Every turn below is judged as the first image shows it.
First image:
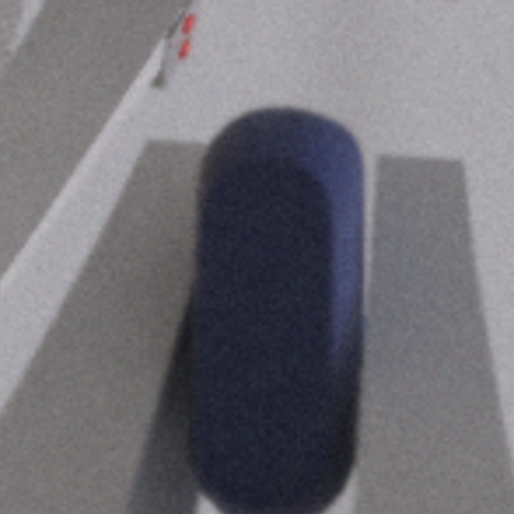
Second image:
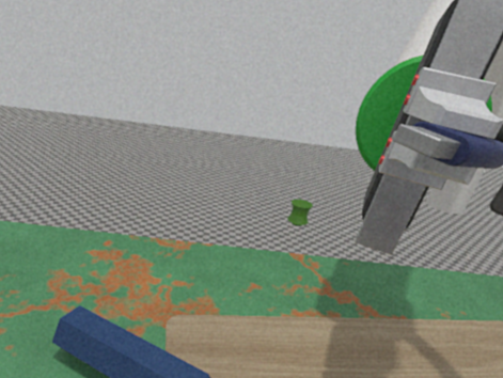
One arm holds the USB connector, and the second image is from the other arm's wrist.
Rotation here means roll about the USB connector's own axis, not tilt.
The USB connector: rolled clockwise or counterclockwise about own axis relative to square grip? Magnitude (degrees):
4° counterclockwise
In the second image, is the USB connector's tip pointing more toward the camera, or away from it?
Toward
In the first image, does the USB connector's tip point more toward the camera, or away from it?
Away
